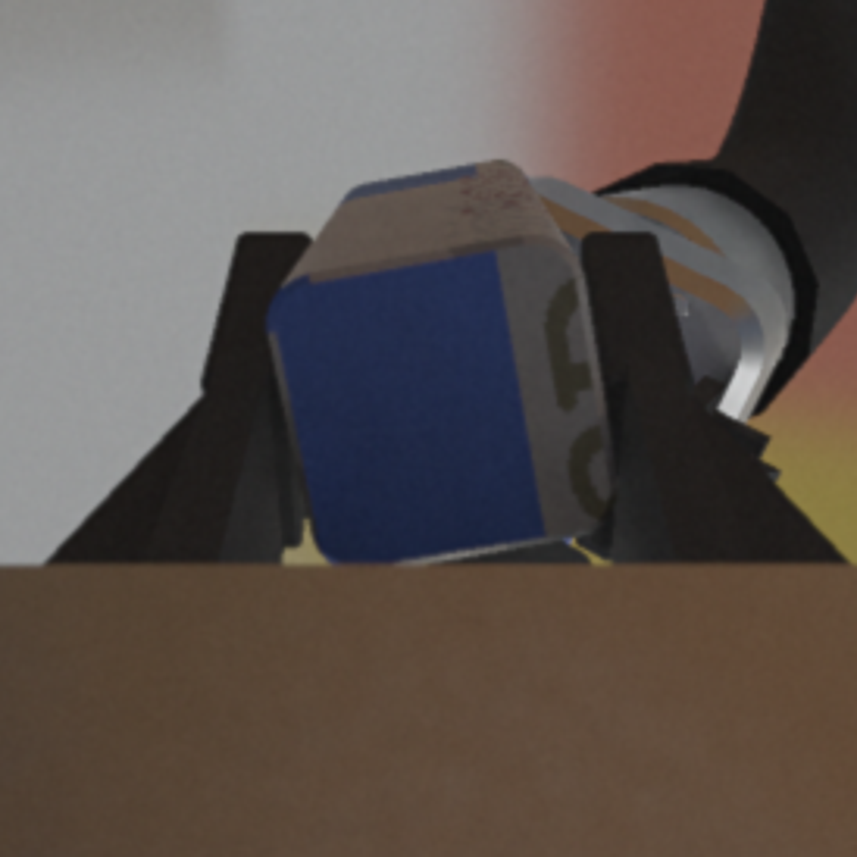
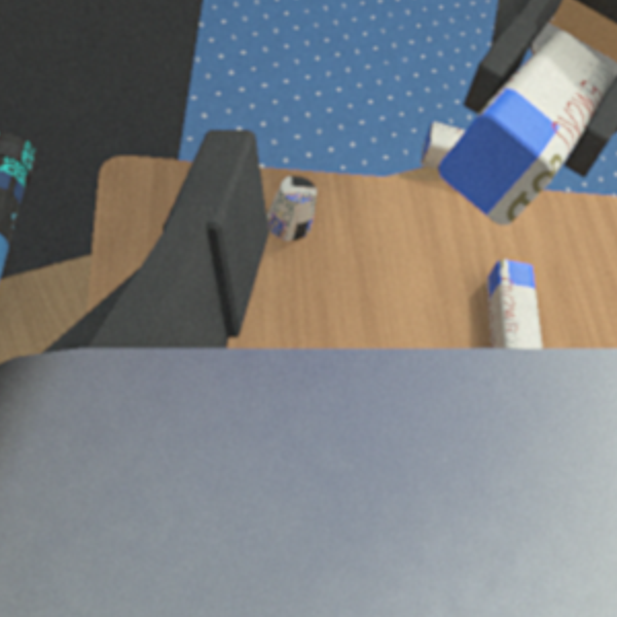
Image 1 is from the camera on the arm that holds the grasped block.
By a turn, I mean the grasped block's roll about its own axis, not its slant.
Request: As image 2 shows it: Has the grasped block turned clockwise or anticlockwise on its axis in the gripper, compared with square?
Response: clockwise
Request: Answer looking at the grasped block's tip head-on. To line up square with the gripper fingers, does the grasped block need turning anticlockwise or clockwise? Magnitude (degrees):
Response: anticlockwise, 10 degrees
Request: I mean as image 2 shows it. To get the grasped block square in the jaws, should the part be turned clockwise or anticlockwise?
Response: anticlockwise
